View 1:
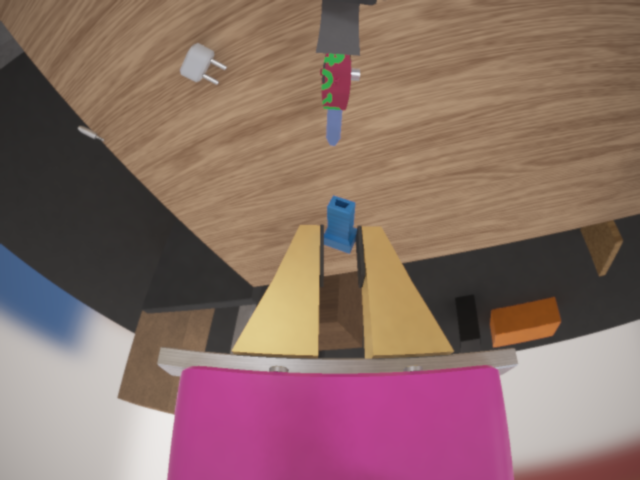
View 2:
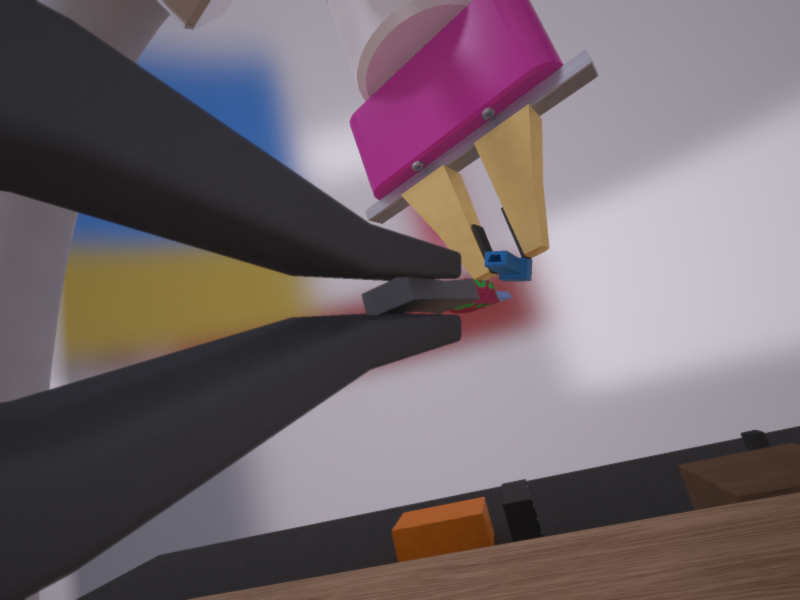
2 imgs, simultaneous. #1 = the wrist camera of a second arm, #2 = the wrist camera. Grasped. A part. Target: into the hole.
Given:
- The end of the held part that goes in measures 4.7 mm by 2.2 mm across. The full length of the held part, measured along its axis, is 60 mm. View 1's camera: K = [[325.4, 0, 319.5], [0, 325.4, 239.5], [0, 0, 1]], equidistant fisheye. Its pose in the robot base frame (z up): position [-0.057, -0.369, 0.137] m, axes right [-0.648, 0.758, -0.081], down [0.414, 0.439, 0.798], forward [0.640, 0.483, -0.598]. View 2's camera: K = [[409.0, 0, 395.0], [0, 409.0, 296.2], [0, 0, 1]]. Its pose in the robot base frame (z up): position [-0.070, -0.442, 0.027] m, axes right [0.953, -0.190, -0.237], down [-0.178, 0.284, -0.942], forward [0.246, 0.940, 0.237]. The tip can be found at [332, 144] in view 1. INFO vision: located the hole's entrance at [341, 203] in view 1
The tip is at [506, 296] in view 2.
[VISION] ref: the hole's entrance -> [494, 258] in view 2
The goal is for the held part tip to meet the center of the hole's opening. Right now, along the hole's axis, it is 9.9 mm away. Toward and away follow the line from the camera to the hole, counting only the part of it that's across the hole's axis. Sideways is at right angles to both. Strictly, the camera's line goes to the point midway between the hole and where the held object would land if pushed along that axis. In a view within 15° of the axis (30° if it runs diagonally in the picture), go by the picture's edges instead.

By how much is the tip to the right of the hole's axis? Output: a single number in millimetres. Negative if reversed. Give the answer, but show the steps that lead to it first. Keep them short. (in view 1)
Tip at [332, 144], hole at [341, 203]
Gap along the axis ≈ 9.9 mm
Pushed straight in, it lands at [332, 165]
Its miss has a component of 8.5 px to the left
Scale that way ≈ 2.96 px/mm
Offset = 8.5 / 2.96 = 2.9 mm
Answer: -2.9
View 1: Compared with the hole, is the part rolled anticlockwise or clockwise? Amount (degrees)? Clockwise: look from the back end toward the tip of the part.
Anticlockwise, 19°
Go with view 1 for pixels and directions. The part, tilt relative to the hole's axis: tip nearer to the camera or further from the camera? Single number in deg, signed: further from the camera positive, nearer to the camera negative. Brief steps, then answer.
If it were straight, the part would be seen about 48° from end-on
It's seen about 56° from end-on
Its back end leans 56 - 48 = 8° further from the camera, so its tip points nearer to the camera
Answer: -8
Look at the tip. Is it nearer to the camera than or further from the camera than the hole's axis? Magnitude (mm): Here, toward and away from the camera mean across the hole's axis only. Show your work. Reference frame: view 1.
View 1: tip at [332, 144], hole at [341, 203]
View 2: tip at [506, 296], hole at [494, 258]
Let g be the gap along the axis, d the offset away from view 1's camera, and s the offset to the right in view 1
s ≈ -2.9 mm
In view 1 it looks 19.7 mm out along the axis: 0.62 g + 0.79 d + 0.02 s = 19.7
In view 2 it looks -9.1 mm out along the axis: 0.46 g - 0.7 d + 0.55 s = -9.1
Solving: g = 9.9 mm, d = 17.2 mm
Answer: Further, 17.2 mm
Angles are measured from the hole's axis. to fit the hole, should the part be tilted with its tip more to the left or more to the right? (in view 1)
right
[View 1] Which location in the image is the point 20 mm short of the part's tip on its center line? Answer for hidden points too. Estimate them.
[336, 90]
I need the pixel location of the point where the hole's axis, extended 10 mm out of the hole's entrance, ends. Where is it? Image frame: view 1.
[341, 183]
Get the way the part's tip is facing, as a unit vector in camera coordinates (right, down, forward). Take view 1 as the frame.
[-0.03, 0.63, 0.77]
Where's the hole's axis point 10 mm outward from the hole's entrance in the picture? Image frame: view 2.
[482, 251]
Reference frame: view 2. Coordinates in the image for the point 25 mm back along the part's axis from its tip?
[469, 296]
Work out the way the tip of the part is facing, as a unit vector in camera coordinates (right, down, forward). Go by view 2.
[0.61, 0.00, 0.80]
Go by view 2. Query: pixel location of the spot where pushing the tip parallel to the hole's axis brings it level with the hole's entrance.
[518, 301]
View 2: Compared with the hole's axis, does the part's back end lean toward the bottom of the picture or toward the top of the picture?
Down
